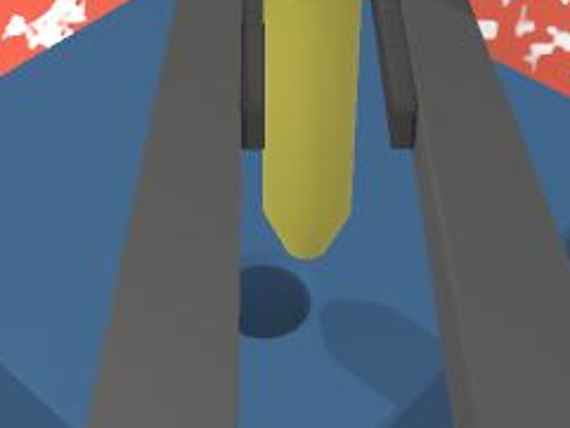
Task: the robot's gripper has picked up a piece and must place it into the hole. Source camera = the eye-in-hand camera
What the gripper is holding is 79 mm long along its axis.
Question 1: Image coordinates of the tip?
[306, 243]
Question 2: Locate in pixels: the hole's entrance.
[264, 294]
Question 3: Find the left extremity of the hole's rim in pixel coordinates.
[218, 293]
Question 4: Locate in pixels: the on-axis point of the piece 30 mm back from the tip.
[311, 37]
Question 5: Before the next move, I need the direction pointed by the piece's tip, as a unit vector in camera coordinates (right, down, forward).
[0.00, 0.85, 0.53]
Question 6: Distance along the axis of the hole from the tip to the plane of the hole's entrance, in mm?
8 mm
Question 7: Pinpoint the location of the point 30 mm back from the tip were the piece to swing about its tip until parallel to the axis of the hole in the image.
[309, 42]
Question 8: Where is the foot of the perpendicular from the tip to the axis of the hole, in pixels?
[264, 245]
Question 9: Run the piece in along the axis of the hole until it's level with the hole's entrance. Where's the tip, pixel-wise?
[305, 291]
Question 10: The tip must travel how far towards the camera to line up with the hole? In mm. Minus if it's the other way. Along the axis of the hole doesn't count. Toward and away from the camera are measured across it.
0
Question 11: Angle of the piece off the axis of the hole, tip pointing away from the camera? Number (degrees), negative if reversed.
-1
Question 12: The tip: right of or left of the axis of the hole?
right
